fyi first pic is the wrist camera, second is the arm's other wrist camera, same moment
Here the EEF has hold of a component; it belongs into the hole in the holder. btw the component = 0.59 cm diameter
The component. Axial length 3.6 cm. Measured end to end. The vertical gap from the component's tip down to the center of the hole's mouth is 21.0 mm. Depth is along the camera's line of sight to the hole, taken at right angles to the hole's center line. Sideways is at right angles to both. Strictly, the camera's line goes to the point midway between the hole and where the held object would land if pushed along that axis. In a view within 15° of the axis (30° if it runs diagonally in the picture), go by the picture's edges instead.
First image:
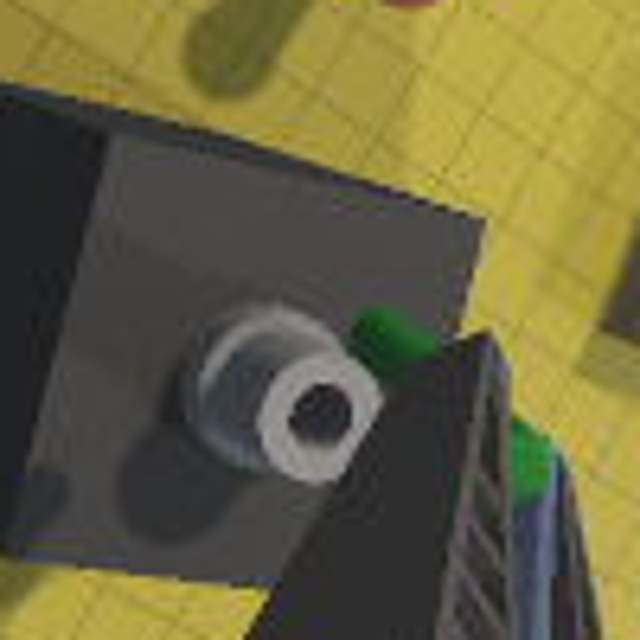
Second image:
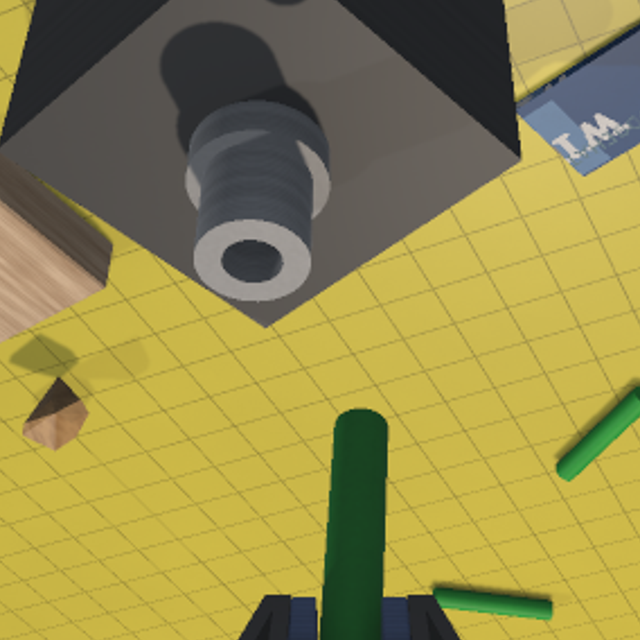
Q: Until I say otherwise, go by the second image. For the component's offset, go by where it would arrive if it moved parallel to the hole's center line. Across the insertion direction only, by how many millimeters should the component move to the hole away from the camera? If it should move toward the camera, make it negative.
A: -3.4 mm

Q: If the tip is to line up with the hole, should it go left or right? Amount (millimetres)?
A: Left, 13.0 mm

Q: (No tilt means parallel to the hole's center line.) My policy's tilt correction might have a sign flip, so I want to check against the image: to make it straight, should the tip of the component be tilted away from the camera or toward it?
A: The tip should be tilted toward the camera.

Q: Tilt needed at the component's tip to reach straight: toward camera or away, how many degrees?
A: Toward, 7°

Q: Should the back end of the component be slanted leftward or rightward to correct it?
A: It should be slanted rightward.

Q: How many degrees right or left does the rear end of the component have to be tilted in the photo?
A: 2° right.
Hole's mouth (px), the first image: [321, 417]
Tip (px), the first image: [377, 337]
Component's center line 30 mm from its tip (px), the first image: [495, 443]
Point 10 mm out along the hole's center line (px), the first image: [360, 440]
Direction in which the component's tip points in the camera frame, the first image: [-0.42, -0.21, 0.88]
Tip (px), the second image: [361, 427]
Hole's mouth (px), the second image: [252, 261]
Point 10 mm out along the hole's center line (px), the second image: [247, 326]
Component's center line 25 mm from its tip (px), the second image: [351, 616]
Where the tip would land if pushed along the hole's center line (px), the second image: [361, 285]
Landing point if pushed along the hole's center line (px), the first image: [293, 298]

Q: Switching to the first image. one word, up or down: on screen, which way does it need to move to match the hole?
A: down

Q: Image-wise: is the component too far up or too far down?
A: Too far up
